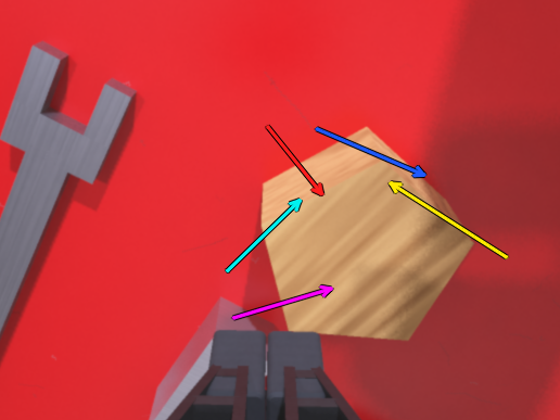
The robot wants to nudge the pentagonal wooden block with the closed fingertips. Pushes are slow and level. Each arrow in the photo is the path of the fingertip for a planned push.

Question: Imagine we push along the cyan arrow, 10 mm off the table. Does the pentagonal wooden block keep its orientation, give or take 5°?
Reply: No.
